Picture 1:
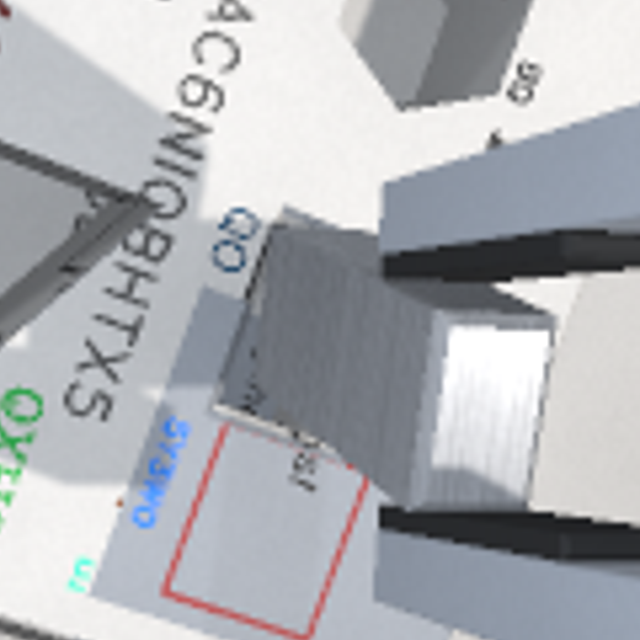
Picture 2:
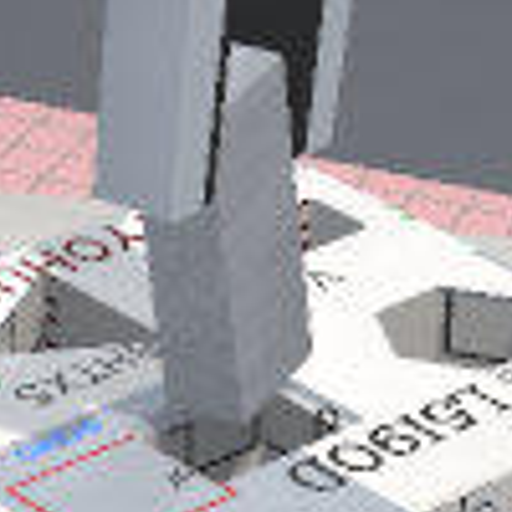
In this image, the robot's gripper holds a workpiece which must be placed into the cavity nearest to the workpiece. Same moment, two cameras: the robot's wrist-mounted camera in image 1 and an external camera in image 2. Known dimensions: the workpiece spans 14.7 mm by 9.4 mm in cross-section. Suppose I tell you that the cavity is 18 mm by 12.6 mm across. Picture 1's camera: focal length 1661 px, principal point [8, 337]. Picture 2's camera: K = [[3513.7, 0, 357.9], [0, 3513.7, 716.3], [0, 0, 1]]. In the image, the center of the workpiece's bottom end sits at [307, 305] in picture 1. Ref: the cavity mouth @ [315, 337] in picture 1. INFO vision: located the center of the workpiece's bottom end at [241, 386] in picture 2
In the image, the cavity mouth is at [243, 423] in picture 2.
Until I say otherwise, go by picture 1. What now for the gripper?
Tilt the workpiece's rear end 8.0 degrees toward the top of the picture, pivoting on its leading end. Turn it 17.6 degrees clockwise, as seen from its rear end. Move the workpiece 2.7 mm toward the bottom of the picture and 2.6 mm further from the camera. Then push it straight in.
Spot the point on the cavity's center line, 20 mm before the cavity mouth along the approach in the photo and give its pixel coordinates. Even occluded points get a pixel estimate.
[415, 362]
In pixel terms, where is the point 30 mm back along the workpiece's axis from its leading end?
[444, 390]
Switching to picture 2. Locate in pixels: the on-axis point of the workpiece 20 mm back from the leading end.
[222, 224]
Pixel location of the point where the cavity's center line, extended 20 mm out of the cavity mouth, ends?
[246, 252]
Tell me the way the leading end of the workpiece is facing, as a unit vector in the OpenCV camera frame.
[0.08, 0.77, 0.64]
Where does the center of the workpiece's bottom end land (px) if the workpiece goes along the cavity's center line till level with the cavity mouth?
[241, 405]
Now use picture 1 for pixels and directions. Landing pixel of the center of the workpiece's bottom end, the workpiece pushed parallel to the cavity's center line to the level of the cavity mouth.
[297, 303]
